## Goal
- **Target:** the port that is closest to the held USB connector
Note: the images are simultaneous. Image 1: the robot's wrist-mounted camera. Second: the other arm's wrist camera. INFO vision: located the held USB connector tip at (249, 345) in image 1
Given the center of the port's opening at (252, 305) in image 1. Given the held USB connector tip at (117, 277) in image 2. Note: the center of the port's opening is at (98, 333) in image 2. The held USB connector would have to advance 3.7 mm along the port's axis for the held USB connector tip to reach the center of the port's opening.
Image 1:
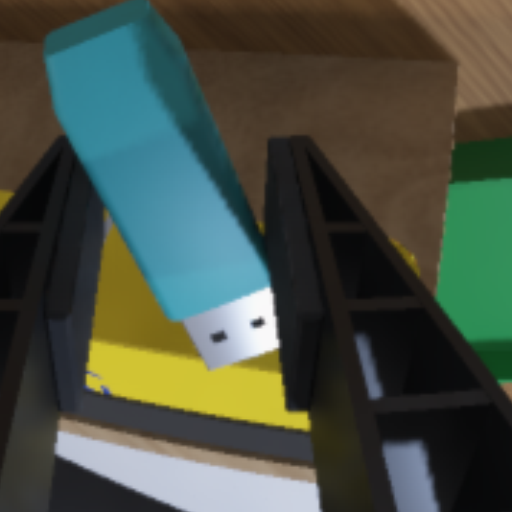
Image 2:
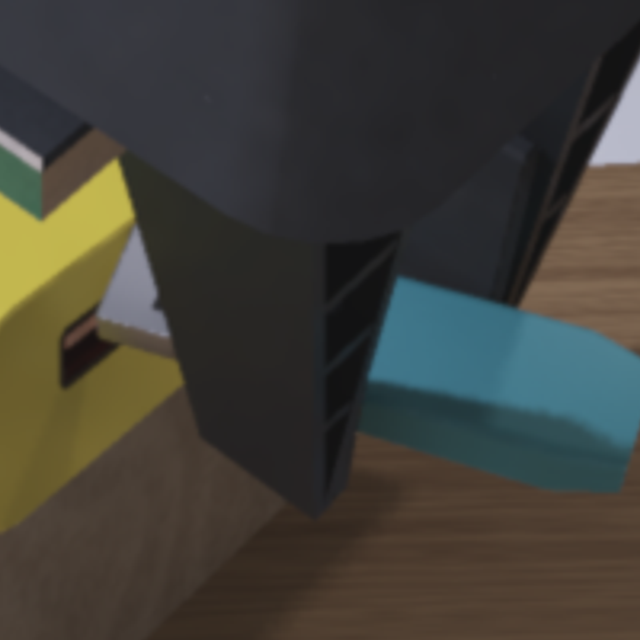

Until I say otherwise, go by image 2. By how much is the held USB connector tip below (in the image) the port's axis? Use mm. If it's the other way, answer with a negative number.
-5.9
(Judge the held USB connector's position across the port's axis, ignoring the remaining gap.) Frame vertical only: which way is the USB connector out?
Toward the top
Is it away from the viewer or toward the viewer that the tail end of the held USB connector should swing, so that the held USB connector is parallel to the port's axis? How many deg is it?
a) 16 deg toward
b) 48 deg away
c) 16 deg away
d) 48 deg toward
a
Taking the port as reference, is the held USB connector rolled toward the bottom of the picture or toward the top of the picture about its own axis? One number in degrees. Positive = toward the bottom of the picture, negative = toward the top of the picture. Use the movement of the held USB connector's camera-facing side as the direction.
27
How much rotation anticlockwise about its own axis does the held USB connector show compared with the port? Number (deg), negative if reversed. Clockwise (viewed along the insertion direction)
27
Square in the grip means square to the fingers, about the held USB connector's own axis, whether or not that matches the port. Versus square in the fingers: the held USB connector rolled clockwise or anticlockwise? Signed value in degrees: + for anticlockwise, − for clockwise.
7
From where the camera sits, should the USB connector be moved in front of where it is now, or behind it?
behind
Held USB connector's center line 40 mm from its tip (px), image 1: (131, 103)
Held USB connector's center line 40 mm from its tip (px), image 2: (529, 398)
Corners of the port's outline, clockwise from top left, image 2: (63, 337), (130, 285), (130, 329), (64, 382)
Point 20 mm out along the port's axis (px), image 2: (275, 387)
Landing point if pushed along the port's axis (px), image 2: (85, 268)
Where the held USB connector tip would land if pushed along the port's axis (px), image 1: (252, 358)
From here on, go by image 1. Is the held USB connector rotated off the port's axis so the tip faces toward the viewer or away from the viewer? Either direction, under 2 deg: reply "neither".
Toward
